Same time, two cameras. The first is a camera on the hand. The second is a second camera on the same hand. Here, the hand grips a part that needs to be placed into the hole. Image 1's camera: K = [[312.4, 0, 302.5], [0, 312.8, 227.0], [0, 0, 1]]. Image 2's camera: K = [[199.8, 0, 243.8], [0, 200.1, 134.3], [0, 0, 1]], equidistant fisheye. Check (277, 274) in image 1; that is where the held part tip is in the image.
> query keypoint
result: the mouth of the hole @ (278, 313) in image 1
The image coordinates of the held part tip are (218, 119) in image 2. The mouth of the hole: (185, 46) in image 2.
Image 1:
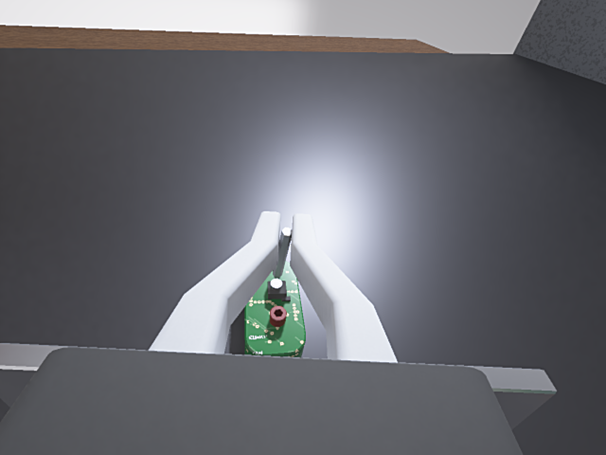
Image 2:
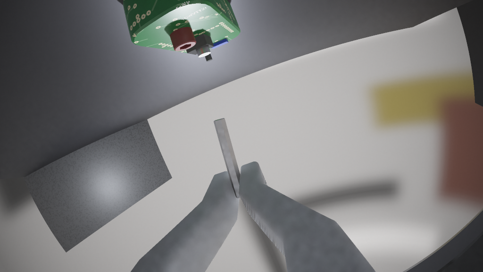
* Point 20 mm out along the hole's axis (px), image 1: (281, 291)
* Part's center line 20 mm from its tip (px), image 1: (282, 250)
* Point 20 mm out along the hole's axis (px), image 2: (201, 92)
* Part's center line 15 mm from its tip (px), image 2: (228, 155)
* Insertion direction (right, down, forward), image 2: [-0.33, -0.92, -0.21]
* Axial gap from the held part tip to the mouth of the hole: 32.7 mm
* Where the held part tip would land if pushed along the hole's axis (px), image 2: (192, 43)
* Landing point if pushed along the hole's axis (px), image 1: (273, 312)
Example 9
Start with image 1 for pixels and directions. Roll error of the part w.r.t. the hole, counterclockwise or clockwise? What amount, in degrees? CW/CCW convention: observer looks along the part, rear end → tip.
Can't tell exactly from this view: probably between 15 degrees clockwise and 17 degrees counterclockwise. I'd look again from closer, or from another side.
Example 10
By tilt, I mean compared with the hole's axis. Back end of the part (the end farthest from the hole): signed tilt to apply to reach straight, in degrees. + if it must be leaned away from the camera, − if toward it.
7°
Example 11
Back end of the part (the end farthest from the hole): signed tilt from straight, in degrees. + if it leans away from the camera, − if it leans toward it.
-7°
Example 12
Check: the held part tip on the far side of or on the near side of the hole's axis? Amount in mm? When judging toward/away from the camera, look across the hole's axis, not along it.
0.1 mm to the far side
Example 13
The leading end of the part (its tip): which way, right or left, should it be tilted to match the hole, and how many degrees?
Right, 4°
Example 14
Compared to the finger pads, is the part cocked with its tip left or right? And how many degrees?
6 degrees left
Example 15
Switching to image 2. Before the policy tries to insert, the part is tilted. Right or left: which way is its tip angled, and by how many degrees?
Right, 5 degrees
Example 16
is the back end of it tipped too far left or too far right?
left
